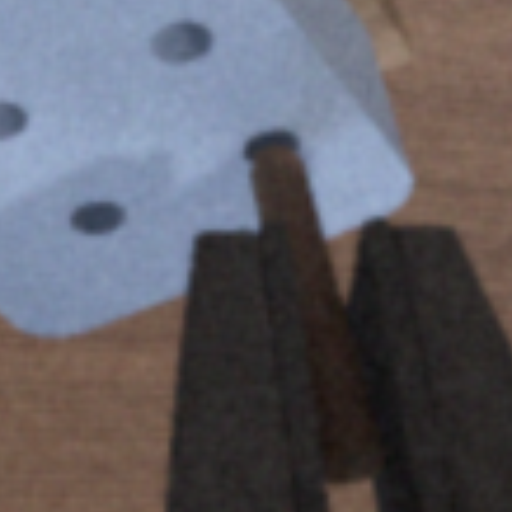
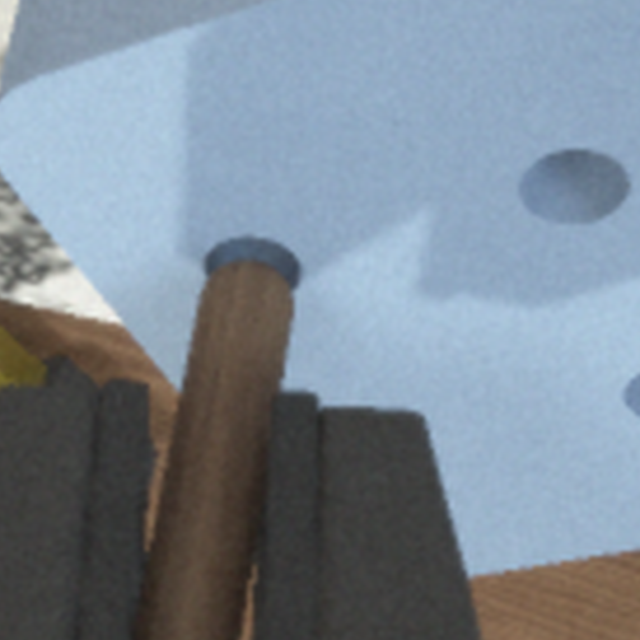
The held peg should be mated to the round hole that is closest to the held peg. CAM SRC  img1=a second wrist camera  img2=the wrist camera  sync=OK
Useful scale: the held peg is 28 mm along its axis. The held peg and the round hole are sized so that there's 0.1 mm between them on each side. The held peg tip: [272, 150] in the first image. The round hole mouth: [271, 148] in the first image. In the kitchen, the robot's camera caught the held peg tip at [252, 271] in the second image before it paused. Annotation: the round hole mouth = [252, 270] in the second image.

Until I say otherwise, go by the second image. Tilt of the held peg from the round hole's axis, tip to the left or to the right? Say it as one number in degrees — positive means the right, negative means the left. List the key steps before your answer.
Tip at [252, 271]
20 mm back along its center line: [202, 550]
If it were straight, that would be at [217, 552]
The difference has a component of 15.3 px to the left
At about 18.41 px/mm, that's 15.3 / 18.41 = 0.8 mm
Its rear end leans asin(0.8 / 20) = 2° that way, so its tip points to the right
Answer: 2
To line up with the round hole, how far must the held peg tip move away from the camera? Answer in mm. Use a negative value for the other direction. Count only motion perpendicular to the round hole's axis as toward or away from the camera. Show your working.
The second image: tip at [252, 271], round hole at [252, 270]
The first image: tip at [272, 150], round hole at [271, 148]
Let g be the gap along the axis, d the offset away from the second image's camera, and s the offset to the right in the second image
s ≈ 0.0 mm
In the second image it looks 0.1 mm out along the axis: 0.76 g + 0.65 d = 0.1
In the first image it looks 0.2 mm out along the axis: 0.85 g - 0.52 d - 0.12 s = 0.2
Solving: g = 0.2 mm, d = -0.1 mm
Answer: 0.1
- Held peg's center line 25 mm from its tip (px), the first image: [340, 422]
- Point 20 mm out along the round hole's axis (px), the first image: [315, 358]
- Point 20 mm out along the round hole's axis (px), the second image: [217, 550]
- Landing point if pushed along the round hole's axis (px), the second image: [252, 269]
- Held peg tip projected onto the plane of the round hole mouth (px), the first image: [271, 148]
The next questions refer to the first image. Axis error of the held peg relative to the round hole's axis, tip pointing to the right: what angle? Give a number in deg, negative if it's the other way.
-2
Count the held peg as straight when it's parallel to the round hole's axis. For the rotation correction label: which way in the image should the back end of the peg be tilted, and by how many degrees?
Left, 2°
